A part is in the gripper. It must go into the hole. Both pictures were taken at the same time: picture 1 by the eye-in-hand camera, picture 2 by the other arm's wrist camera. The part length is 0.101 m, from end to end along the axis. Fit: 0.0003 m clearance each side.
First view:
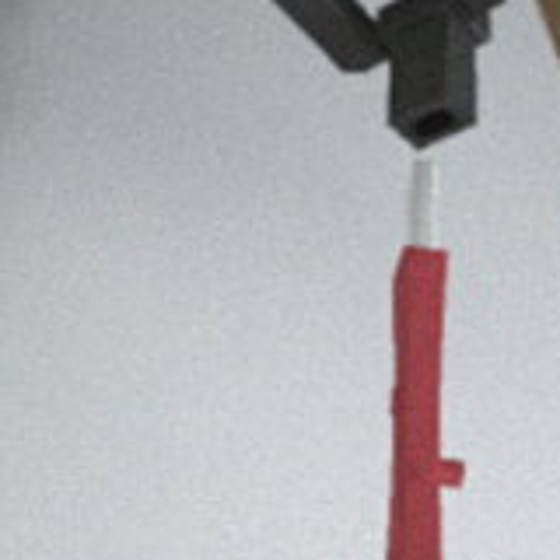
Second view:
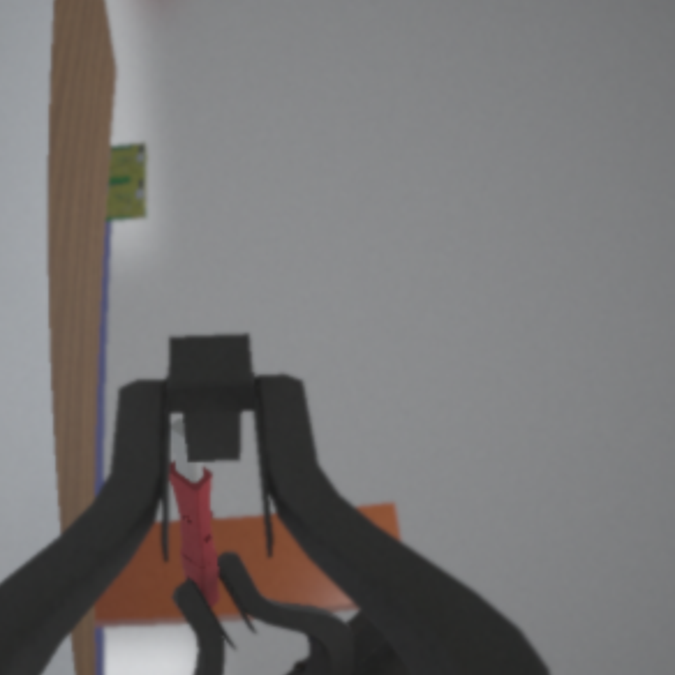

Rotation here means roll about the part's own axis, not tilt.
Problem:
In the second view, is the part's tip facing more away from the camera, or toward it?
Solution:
Toward
